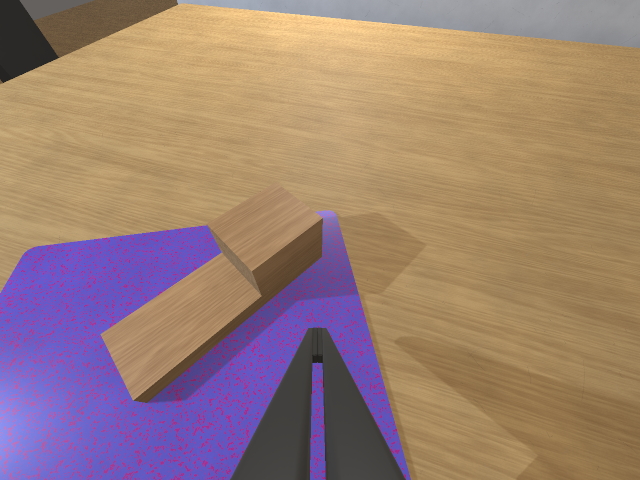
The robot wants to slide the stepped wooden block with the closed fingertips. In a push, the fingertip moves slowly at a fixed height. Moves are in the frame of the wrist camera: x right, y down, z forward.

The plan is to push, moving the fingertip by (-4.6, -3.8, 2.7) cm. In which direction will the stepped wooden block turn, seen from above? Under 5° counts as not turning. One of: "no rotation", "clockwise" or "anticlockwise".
no rotation

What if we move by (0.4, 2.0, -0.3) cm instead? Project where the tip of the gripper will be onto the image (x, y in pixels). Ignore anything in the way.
(324, 367)

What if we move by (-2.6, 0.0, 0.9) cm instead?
(276, 325)

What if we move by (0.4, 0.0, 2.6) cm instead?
(323, 317)

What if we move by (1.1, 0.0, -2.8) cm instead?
(339, 350)

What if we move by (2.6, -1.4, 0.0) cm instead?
(361, 307)

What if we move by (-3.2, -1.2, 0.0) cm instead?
(263, 310)
